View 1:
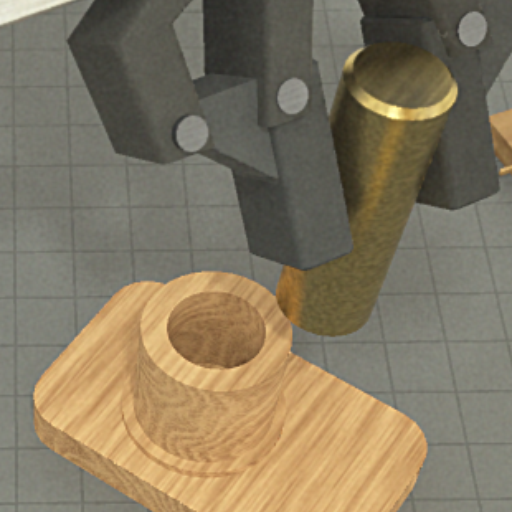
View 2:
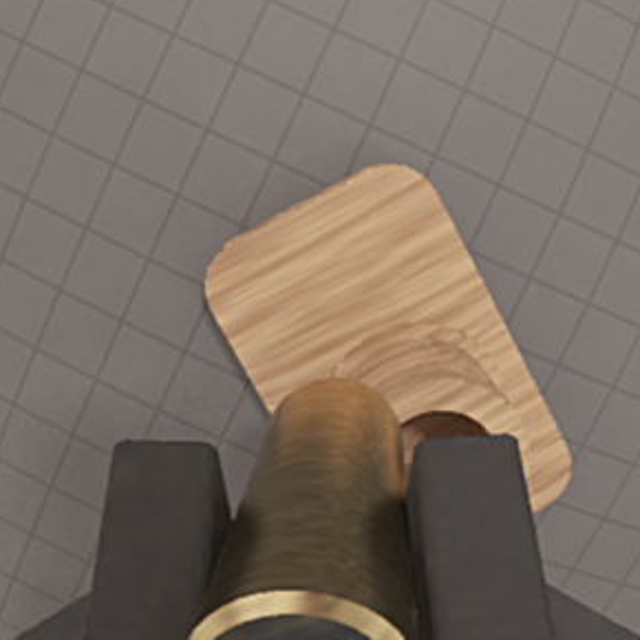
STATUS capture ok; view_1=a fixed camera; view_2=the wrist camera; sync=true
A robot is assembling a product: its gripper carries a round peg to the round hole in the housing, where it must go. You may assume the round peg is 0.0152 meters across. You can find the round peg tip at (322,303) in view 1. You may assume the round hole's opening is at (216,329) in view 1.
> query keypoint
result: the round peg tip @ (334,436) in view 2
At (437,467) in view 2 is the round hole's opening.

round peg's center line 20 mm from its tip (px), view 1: (353,213)
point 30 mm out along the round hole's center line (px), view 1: (237,203)
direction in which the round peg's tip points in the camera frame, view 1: [-0.06, 0.58, 0.81]
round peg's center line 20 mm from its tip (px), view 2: (324,516)
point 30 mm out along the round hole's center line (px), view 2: (483,588)
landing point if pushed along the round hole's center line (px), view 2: (332,411)
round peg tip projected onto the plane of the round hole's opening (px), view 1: (313,337)

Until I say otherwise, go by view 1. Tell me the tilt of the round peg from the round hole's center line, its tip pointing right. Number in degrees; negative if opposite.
-3.2

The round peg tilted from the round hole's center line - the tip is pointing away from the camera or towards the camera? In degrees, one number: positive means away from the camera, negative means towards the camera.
-3.1

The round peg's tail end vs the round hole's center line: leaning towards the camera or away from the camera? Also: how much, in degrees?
3.1° away
